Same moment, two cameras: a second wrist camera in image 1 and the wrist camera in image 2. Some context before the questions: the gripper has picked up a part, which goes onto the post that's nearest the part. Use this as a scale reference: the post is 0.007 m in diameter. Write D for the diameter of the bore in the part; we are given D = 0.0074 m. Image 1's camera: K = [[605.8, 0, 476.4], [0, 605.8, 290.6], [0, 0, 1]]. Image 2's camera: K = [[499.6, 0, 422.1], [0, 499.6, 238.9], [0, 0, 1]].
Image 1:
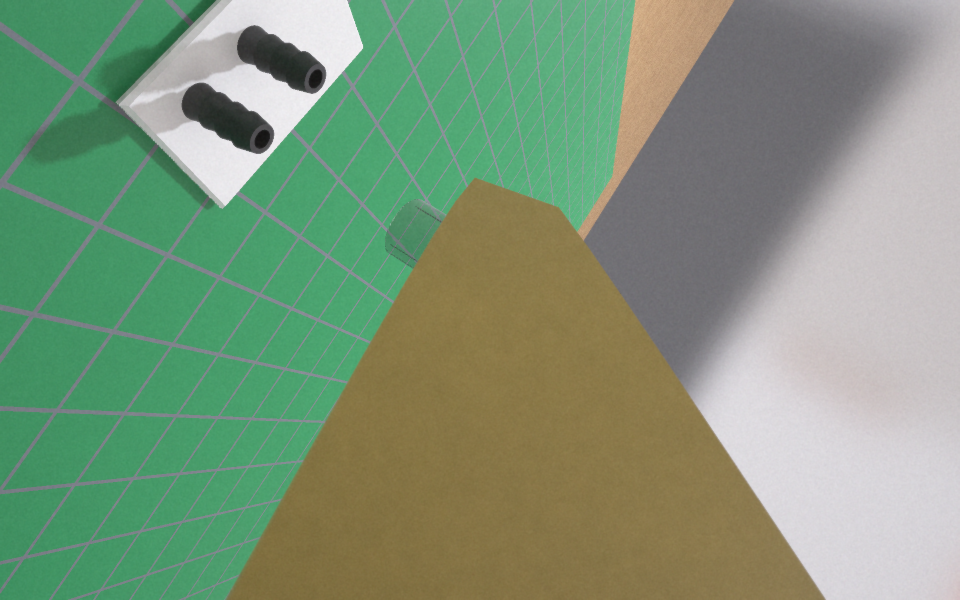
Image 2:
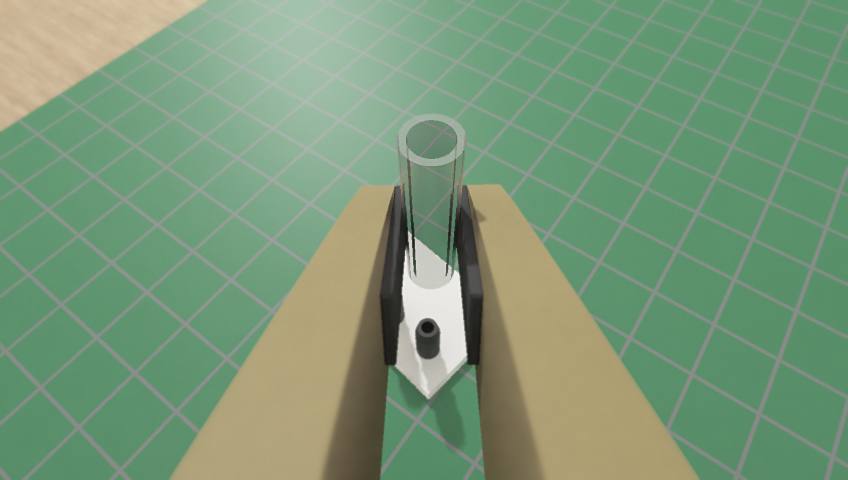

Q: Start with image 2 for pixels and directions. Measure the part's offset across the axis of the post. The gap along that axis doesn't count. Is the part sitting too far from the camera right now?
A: Yes

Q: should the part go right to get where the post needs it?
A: no

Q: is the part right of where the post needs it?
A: yes
